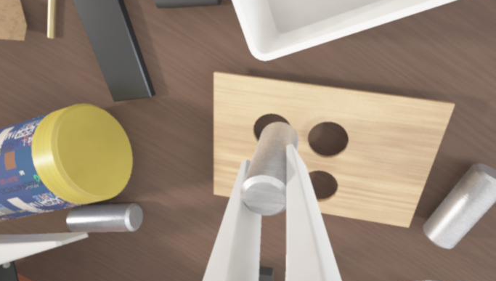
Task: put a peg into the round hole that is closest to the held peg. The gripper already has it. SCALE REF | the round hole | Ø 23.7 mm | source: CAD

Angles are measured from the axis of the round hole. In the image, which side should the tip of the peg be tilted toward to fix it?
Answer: Right
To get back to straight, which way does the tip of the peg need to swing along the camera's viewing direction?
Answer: Away from the camera
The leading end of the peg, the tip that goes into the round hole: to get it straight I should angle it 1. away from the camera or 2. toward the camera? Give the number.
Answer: 1
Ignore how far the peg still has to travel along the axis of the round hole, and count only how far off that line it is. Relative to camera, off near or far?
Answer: Near
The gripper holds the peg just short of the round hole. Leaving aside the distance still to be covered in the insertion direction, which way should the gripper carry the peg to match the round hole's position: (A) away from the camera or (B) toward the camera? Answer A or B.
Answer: A
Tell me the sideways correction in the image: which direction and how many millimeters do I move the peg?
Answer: Left, 5.2 mm
